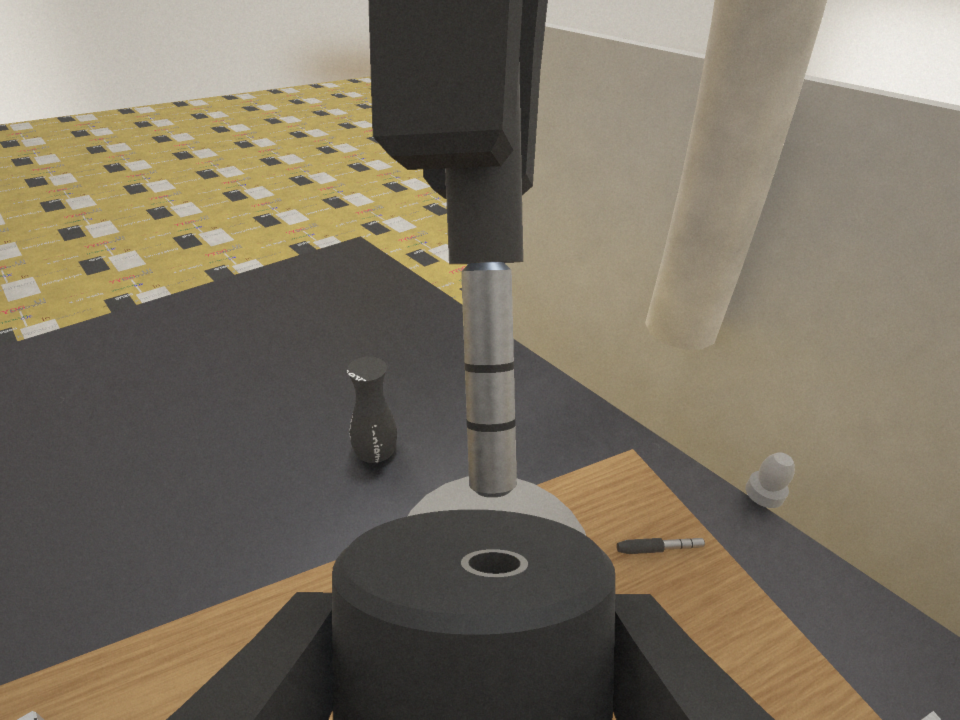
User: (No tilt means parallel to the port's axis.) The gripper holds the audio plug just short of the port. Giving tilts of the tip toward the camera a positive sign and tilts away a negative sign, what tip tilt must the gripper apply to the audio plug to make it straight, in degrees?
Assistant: +5°

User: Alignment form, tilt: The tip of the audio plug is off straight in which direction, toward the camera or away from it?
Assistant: The tip is off straight by 5° away from the camera.

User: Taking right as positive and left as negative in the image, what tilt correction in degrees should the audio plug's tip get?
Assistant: -2°

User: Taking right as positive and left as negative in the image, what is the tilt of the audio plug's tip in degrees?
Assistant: 2°
